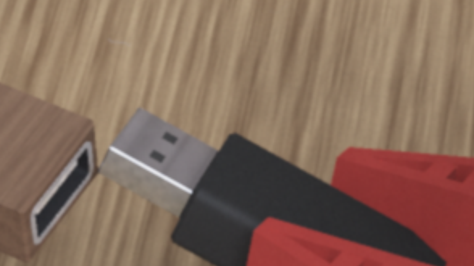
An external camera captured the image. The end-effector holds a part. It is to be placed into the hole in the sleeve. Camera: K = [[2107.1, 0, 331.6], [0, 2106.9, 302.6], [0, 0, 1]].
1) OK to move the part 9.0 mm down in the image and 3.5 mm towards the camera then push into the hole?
Not yet. Tilt the part's tail end 6.4 deg up in the image and 17.5 deg towards the camera, pivoting on its tip. Turn it 21.9 deg counterclockwise, as seen from its tail end. Then make that move, and push it straight in.
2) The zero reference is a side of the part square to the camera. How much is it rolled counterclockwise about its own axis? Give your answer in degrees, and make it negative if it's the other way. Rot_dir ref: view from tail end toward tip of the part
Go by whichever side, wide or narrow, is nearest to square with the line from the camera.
32.6
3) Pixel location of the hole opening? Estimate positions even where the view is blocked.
(62, 192)
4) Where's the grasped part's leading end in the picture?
(117, 139)
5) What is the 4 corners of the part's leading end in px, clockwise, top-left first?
(139, 105), (126, 132), (96, 173), (109, 146)
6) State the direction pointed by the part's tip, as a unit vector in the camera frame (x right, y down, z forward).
[-0.88, -0.48, -0.04]
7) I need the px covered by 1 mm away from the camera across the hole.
3.1
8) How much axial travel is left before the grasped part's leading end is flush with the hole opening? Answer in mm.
2.8 mm
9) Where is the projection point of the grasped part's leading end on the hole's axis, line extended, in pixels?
(81, 200)
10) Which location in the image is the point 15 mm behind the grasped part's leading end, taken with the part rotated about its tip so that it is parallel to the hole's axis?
(220, 180)
